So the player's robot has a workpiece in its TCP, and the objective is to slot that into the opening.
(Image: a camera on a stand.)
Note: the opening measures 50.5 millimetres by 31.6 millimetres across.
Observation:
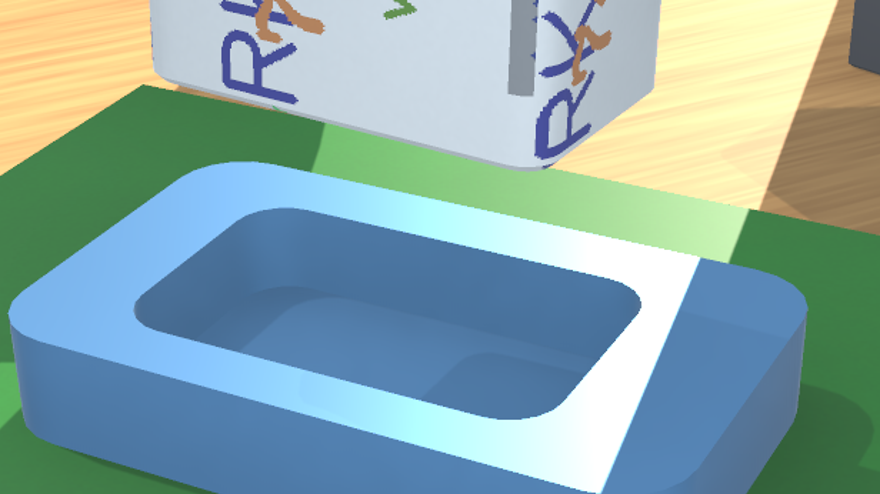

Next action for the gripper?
Turn the workpiece 3° counterclockwise, as seen from its top. Move the workpiece 2 mm left and 3 mm away from the camera. Then guide it straight in.
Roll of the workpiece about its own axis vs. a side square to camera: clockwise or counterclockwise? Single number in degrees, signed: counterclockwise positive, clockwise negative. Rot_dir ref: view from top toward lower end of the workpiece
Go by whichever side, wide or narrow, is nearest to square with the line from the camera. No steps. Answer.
-31
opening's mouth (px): (386, 304)
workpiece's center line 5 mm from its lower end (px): (402, 35)
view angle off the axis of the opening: 61°
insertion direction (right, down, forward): [0.02, 0.84, 0.54]
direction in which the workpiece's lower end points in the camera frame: [-0.01, 0.86, 0.52]
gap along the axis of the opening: 27 mm
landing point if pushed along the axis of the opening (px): (407, 317)
